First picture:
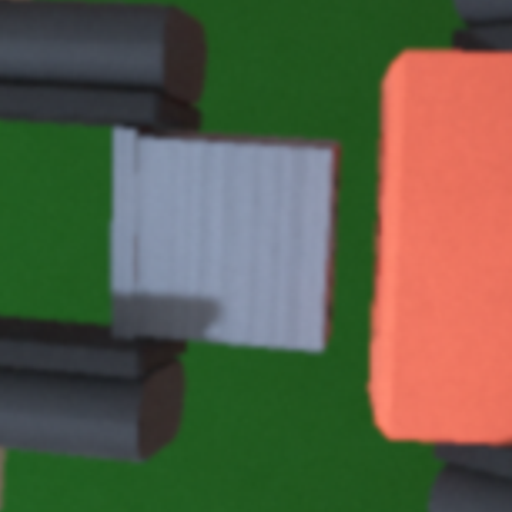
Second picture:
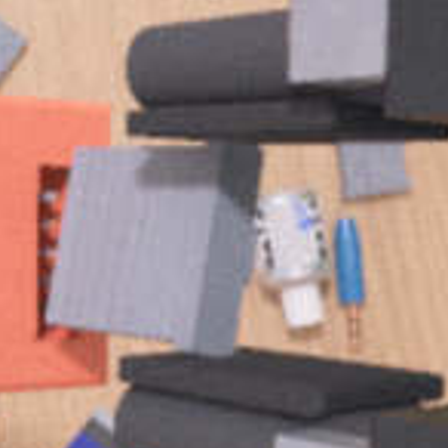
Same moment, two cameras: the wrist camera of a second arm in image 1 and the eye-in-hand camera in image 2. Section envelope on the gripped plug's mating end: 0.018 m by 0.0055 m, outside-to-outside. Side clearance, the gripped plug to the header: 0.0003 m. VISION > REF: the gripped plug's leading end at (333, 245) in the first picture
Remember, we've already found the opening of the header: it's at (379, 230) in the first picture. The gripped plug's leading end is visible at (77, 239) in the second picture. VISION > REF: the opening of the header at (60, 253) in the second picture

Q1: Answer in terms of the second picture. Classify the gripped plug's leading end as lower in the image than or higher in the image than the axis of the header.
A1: higher
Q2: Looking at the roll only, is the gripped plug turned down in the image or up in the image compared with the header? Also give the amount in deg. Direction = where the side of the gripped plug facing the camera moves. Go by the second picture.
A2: up, 11°
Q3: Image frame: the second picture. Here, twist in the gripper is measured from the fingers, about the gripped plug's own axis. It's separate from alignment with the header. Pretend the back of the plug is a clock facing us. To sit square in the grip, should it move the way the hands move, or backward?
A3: It should move backward, 11°.
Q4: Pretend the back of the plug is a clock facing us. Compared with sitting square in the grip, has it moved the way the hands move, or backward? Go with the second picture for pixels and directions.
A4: It has moved the way the hands move, 11°.
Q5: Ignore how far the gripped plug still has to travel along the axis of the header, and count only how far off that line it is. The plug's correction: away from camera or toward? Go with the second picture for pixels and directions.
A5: Away from the camera.
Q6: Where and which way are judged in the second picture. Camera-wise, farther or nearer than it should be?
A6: Nearer
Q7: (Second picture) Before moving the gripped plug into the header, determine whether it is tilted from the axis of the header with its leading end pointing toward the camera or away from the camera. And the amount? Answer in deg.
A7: toward, 6°
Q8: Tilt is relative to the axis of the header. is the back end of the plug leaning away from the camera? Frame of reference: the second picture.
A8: yes
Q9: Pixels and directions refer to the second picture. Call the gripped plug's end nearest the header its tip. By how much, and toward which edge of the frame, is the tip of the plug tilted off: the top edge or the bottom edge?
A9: 2° toward the top edge
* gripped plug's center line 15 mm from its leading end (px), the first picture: (167, 233)
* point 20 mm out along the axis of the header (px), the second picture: (194, 257)
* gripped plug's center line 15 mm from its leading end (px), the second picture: (191, 246)
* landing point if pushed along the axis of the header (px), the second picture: (52, 238)
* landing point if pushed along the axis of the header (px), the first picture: (379, 247)
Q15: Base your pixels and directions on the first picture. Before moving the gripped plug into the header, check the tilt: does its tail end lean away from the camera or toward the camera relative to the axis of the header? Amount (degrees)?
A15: away, 6°
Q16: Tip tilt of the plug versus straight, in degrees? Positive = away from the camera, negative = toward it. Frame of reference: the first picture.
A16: -6°
